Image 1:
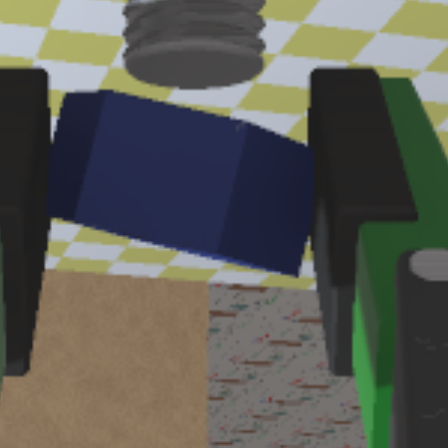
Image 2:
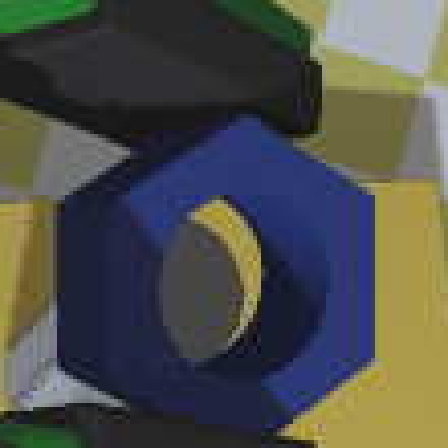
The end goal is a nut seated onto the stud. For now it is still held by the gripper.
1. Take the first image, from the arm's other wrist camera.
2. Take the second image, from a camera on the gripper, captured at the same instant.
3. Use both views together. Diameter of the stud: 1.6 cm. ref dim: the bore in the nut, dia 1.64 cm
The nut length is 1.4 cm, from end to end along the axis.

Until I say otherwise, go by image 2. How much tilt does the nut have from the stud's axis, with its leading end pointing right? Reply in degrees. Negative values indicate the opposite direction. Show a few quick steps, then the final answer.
Leading end at (183, 278)
10 mm back along its center line: (228, 284)
If it were straight, that would be at (212, 255)
The difference has a component of 18.8 px right
At about 10.89 px/mm, that's 18.8 / 10.89 = 1.7 mm
Its tail end leans asin(1.7 / 10) = 10° that way, so its leading end points left
So: -10
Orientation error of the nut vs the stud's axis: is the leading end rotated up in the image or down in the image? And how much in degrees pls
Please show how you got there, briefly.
Leading end at (183, 278)
10 mm back along its center line: (228, 284)
If it were straight, that would be at (212, 255)
The difference has a component of 26.3 px down in the image
At about 11.13 px/mm, that's 26.3 / 11.13 = 2.4 mm
Its tail end leans asin(2.4 / 10) = 14° that way, so its leading end points up in the image
So: 14° up
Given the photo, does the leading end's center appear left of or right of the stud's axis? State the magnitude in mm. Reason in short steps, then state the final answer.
Leading end at (183, 278), stud at (169, 291)
Gap along the axis ≈ 5.9 mm
Pushed straight on, it lands at (167, 290)
Its miss has a component of 1.7 px left
Scale that way ≈ 9.99 px/mm
Offset = 1.7 / 9.99 = 0.2 mm
So: 0.2 mm left
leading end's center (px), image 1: (194, 121)
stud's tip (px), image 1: (194, 70)
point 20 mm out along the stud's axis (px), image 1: (194, 251)
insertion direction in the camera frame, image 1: [0.00, -0.96, 0.29]
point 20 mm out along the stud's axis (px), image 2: (227, 245)
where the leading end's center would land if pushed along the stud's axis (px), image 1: (194, 69)
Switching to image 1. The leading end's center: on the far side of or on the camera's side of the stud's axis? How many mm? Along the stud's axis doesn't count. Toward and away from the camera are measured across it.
0.2 mm to the camera's side
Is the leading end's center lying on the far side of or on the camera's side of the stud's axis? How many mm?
0.2 mm to the camera's side
